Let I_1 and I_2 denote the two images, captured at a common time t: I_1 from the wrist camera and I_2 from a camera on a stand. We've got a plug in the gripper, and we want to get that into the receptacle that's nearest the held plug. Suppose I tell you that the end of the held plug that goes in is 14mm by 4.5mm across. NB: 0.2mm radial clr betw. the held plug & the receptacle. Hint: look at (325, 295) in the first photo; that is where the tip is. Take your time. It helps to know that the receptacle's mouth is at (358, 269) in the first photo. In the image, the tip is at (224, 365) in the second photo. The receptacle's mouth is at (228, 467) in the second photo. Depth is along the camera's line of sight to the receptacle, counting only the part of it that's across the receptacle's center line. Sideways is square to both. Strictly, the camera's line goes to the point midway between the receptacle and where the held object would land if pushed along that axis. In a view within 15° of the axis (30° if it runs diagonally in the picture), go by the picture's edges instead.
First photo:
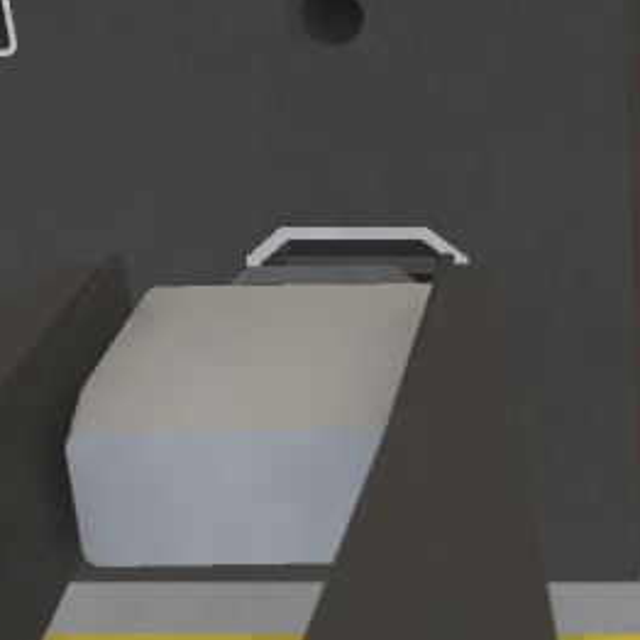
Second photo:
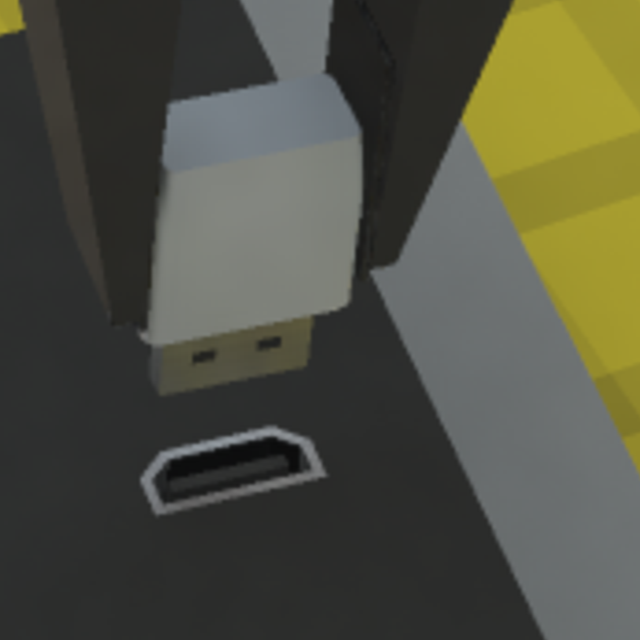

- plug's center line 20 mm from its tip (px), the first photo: (270, 420)
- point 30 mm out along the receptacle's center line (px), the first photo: (273, 476)
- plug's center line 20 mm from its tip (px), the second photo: (241, 206)
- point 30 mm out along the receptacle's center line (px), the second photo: (251, 251)
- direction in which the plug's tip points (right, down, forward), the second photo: [0.01, 0.68, 0.73]
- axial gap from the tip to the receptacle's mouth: 11 mm
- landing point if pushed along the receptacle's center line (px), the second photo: (216, 442)
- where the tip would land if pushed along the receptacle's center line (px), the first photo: (352, 231)
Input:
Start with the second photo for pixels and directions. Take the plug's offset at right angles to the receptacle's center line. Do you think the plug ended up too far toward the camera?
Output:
No
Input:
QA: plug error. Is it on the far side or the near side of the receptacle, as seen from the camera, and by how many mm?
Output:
Far side, 3 mm
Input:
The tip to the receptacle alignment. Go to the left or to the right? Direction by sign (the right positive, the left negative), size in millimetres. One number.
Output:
1
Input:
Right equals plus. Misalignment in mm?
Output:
-1 mm
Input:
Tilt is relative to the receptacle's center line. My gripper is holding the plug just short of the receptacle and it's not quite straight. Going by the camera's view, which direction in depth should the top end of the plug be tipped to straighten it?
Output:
Toward the camera
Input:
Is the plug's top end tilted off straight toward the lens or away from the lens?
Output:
Away from the lens, 4 degrees.
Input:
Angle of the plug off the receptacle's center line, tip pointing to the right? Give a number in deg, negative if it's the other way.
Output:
0
